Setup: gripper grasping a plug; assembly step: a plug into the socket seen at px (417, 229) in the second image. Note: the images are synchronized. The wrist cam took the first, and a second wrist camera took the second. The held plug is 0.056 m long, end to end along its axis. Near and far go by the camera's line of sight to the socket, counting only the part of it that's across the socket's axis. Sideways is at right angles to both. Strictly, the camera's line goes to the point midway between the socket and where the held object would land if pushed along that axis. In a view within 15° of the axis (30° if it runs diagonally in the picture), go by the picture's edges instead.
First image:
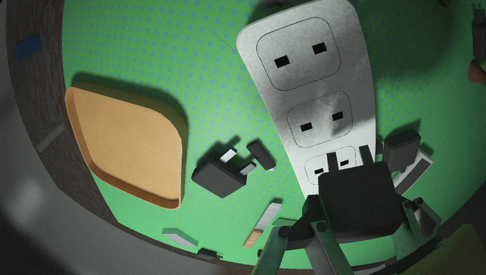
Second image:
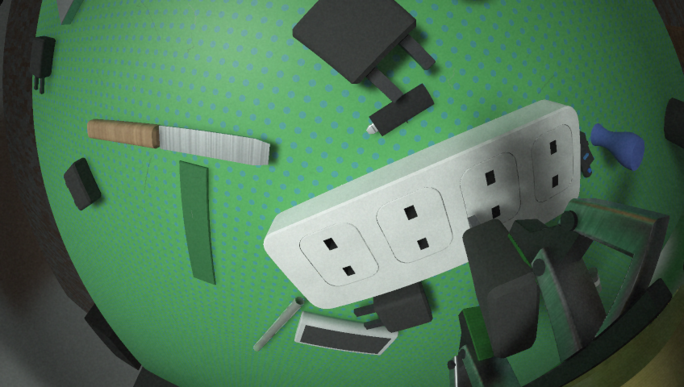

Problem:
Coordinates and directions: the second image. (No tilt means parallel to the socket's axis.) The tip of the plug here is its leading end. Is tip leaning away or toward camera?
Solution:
away
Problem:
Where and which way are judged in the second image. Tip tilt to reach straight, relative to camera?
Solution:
10° toward the camera.
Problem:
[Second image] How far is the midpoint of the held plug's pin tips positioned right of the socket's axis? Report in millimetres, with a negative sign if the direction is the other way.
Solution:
24.4
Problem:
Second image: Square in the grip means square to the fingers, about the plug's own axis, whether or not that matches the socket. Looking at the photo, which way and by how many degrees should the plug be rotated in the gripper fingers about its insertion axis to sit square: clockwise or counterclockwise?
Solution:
clockwise, 30°
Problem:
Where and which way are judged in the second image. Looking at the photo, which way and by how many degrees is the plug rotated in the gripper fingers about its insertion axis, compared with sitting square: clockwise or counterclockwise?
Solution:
counterclockwise, 30°
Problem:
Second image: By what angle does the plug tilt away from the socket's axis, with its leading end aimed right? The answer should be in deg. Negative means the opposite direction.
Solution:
4
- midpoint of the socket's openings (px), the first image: (331, 167)
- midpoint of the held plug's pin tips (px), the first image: (347, 150)
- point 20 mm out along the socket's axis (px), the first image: (338, 186)
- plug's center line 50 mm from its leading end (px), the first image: (360, 227)
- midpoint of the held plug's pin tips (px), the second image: (476, 239)
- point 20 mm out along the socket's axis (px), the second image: (426, 254)
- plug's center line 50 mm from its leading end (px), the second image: (512, 314)
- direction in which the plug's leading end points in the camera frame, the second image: [0.19, -0.36, 0.92]
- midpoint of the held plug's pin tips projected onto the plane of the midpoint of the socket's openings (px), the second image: (467, 224)
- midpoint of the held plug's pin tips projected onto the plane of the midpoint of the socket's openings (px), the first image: (340, 138)
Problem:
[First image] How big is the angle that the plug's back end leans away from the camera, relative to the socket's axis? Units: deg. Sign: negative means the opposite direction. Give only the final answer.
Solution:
3
